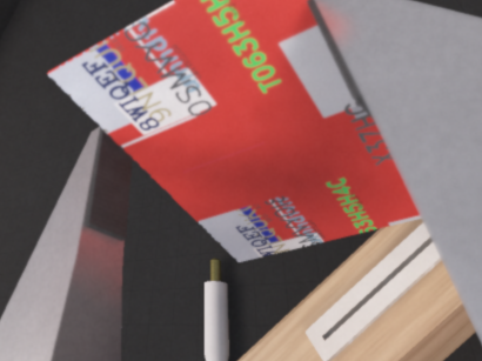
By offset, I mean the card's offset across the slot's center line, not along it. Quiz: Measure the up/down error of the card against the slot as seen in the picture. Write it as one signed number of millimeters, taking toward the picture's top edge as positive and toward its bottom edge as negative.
+4.9 mm
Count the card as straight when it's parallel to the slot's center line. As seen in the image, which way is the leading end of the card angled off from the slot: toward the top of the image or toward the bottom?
bottom
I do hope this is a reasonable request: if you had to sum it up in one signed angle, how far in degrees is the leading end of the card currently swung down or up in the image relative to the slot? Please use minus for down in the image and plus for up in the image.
-11°
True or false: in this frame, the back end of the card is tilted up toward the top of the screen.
True
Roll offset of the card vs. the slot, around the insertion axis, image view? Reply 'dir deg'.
cw 25
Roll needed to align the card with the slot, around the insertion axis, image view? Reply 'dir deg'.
ccw 25
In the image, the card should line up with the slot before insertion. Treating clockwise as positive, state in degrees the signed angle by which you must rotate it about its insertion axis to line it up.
-25°
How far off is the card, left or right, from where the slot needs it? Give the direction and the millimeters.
6.7 mm left
